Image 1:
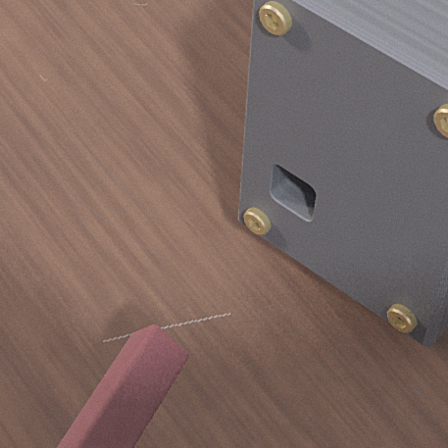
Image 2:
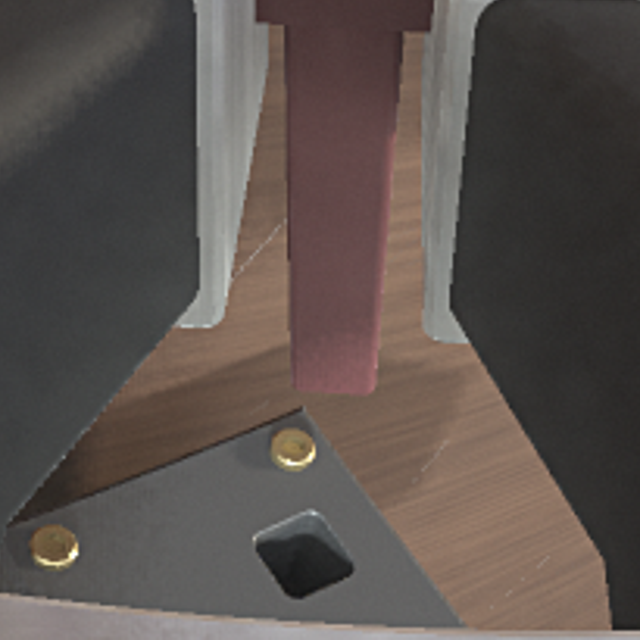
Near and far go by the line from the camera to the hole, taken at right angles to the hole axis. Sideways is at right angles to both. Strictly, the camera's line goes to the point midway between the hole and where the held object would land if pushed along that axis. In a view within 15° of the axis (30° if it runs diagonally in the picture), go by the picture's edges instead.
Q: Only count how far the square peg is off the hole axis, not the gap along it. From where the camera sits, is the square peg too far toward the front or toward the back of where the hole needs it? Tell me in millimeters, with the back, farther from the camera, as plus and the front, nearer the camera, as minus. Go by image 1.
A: +3.3 mm

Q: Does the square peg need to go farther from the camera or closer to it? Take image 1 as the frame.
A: Closer to the camera, by 3.3 mm.

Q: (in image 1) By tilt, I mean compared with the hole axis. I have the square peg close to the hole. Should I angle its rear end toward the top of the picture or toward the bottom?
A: Top

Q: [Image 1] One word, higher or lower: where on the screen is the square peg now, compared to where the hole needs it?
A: lower

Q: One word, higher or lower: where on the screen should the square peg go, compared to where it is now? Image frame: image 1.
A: higher

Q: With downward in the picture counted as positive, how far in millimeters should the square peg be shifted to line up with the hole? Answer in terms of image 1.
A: -2.8 mm

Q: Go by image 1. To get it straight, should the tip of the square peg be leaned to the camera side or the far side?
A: Lean it 6° to the camera side.

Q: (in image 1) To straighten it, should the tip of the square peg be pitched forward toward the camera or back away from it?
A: The tip should be pitched forward toward the camera.

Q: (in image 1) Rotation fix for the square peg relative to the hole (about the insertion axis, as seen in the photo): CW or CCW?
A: CCW

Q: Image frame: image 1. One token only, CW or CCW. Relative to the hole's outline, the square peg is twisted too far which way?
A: CW
